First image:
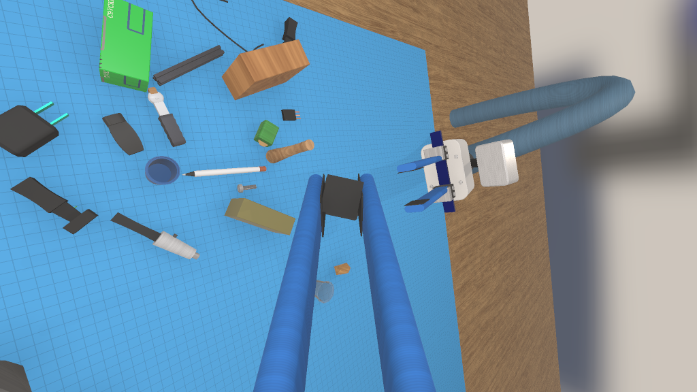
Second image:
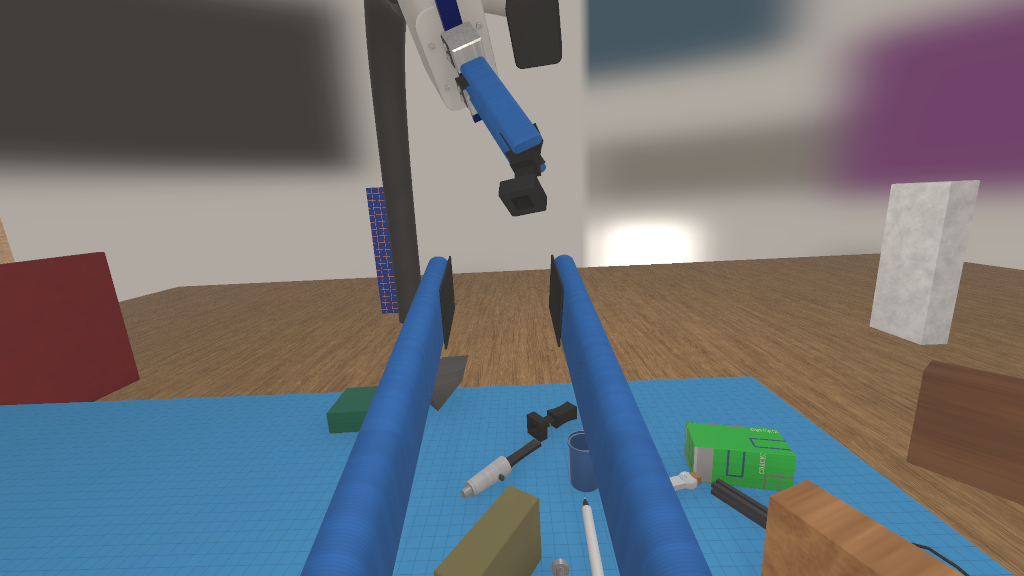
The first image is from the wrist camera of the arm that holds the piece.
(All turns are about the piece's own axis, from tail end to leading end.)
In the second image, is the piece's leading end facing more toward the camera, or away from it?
Toward

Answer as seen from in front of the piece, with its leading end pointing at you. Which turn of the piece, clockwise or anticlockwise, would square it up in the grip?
Clockwise
